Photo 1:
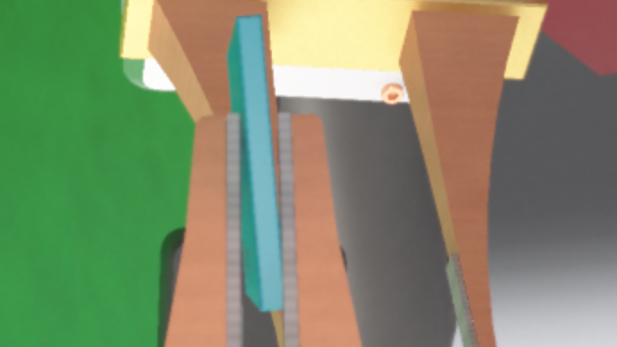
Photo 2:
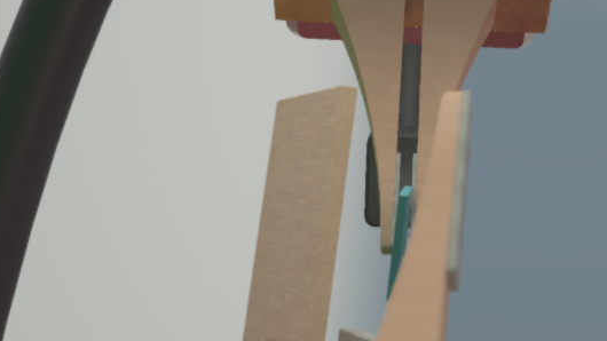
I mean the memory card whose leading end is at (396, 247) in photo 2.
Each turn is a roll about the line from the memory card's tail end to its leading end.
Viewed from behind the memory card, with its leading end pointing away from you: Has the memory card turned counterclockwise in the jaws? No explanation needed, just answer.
yes
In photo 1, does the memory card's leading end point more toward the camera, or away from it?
away
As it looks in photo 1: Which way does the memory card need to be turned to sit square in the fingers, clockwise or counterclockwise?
clockwise
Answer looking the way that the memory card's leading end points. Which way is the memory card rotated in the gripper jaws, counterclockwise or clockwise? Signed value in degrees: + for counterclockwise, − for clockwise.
4
